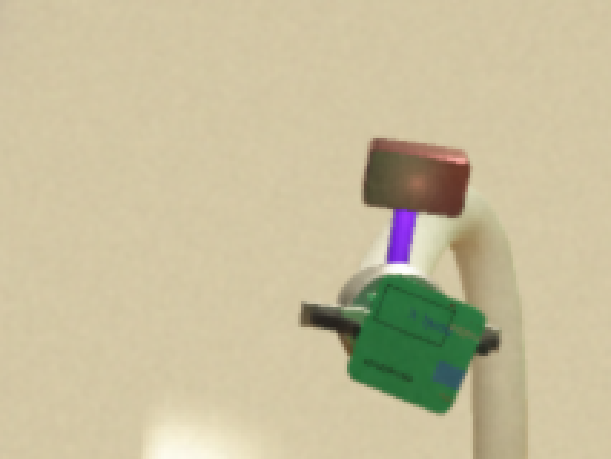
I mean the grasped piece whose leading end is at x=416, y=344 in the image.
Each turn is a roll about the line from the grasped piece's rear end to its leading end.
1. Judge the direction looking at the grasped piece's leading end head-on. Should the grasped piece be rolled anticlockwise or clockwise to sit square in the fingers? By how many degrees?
Anticlockwise, 14°
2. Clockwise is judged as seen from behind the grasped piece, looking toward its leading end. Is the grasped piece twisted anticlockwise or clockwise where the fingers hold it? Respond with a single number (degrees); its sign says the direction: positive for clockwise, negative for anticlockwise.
-14
